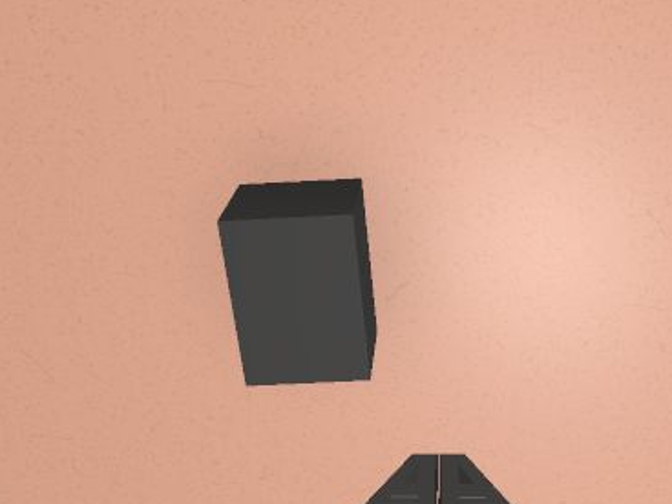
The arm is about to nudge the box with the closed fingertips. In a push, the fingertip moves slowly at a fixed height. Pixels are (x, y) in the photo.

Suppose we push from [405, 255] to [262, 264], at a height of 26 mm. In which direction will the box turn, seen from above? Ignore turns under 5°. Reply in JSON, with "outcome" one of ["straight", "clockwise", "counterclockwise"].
{"outcome": "counterclockwise"}
